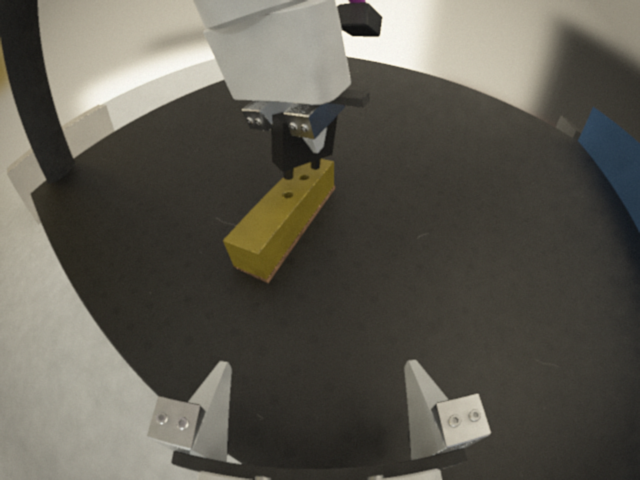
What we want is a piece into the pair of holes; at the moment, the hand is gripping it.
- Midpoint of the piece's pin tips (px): [302, 172]
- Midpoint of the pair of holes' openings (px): [296, 185]
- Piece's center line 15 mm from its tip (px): [303, 156]
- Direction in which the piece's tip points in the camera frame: [-0.09, 0.63, 0.77]
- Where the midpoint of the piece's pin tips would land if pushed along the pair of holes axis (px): [302, 177]
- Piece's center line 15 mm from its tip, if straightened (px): [300, 155]

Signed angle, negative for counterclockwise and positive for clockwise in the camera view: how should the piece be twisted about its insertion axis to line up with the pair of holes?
-28°

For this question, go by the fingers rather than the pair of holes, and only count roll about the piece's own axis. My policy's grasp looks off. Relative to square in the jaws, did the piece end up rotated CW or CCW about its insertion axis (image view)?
CW

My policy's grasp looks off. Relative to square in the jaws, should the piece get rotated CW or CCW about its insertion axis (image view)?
CCW

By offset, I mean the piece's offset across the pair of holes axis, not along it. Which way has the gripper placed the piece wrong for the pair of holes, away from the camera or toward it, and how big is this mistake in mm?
Away from the camera, 10 mm.

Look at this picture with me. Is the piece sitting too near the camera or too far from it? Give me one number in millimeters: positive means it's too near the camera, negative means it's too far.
-10 mm

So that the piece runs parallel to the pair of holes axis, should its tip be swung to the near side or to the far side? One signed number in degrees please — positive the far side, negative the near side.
-5

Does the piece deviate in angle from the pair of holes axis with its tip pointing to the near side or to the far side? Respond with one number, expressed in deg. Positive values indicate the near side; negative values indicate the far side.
-5

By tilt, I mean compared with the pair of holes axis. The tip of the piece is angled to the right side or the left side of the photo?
It is angled to the left side.

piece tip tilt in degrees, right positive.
-7
